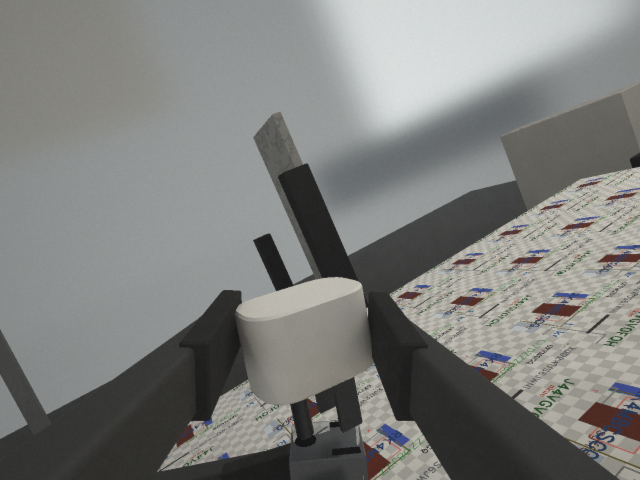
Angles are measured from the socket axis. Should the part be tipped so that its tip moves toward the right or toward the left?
Its tip should move toward the left.
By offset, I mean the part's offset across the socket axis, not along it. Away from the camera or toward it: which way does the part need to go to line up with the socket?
away
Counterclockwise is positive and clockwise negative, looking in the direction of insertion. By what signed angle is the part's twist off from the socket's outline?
+27°
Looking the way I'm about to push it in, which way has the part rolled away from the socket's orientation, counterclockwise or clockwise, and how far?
Counterclockwise, 27°.
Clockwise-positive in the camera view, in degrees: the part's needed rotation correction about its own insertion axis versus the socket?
27°
